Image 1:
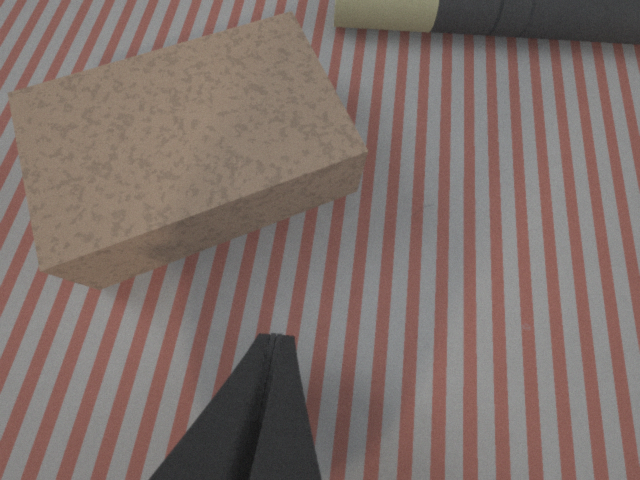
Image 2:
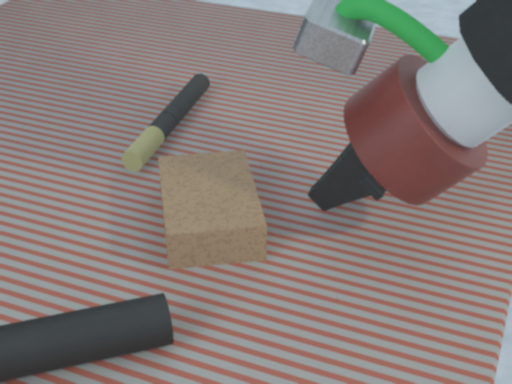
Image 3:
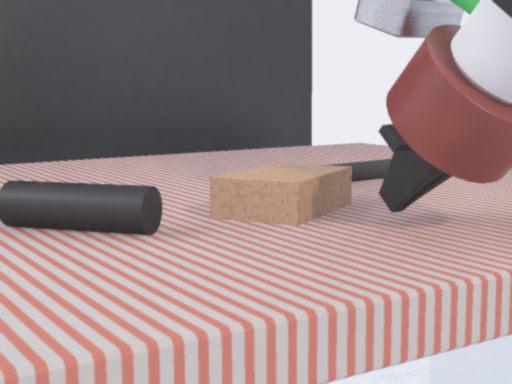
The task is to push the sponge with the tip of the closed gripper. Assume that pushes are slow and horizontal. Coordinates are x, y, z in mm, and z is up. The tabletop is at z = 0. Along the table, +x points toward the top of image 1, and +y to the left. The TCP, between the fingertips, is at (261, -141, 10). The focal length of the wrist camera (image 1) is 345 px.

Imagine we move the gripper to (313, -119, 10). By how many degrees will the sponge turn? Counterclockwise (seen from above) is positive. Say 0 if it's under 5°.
0

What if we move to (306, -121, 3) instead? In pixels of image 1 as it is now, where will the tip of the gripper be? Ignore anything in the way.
(225, 211)
